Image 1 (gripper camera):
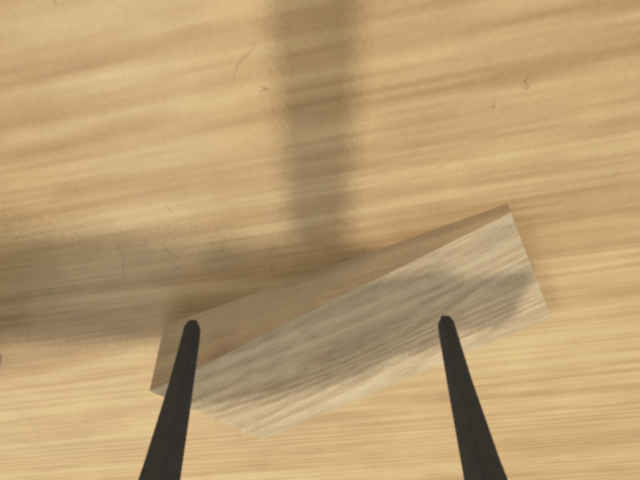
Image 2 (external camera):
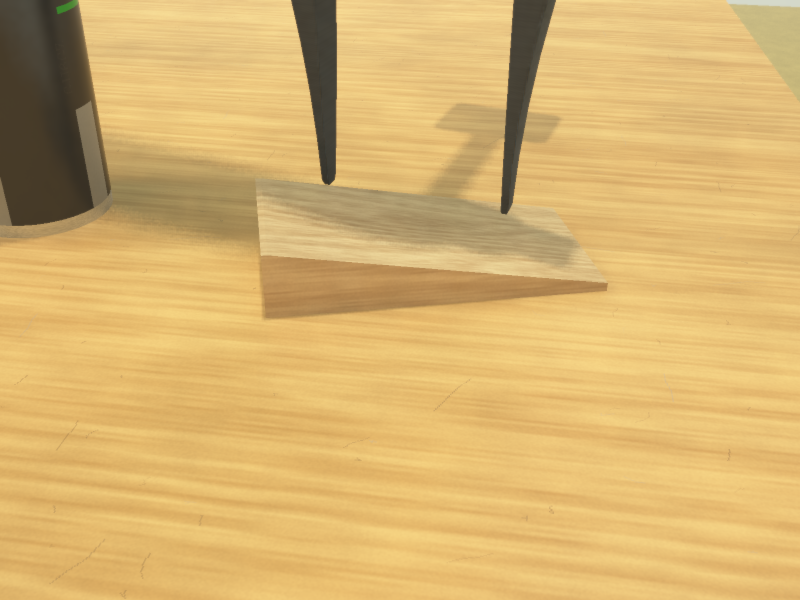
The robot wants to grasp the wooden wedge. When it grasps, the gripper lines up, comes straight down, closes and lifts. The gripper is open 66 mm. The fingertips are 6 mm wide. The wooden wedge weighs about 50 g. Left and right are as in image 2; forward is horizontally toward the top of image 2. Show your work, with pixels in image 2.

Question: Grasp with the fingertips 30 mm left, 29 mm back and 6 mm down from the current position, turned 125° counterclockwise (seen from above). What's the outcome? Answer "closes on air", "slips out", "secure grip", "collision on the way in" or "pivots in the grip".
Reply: Open fingertips: (311, 206) and (348, 295)
Their height above the table: 8 mm
Way in: clear.
The fingers overlap it by 12 mm from their tips.
Width at the pads: 58 mm
Once gripped, the pads press on it about 5° from head-on.
Weight: about 50 g
Center of mass: (383, 244), 19 mm horizontally from the middle of where it's gripped
The pads can hold that.
Answer: secure grip
